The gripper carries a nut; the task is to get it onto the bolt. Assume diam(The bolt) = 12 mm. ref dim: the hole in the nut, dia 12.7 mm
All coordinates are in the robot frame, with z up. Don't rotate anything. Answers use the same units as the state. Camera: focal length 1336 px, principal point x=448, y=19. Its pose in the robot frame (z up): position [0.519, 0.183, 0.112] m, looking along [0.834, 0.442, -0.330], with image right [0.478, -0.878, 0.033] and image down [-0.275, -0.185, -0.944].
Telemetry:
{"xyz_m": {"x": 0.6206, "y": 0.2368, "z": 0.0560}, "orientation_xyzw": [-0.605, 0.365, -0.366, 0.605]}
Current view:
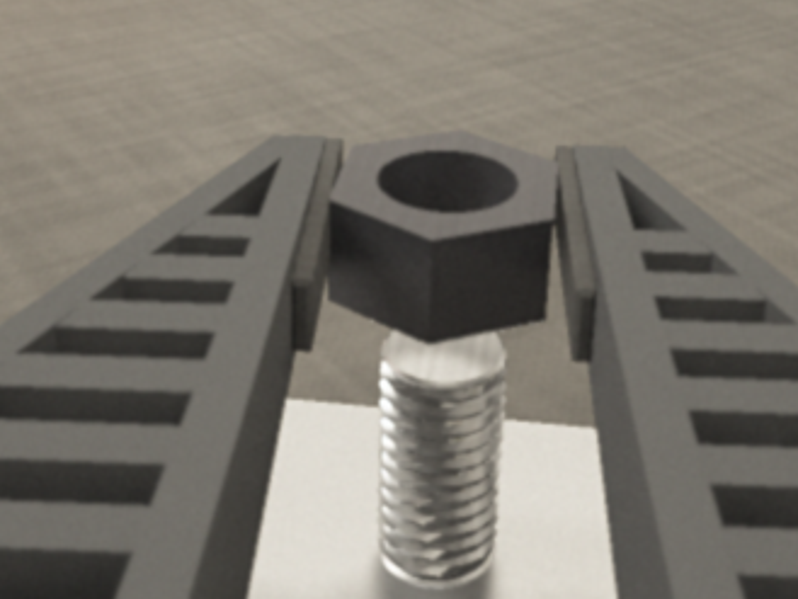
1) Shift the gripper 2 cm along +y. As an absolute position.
{"x": 0.6206, "y": 0.2568, "z": 0.0560}
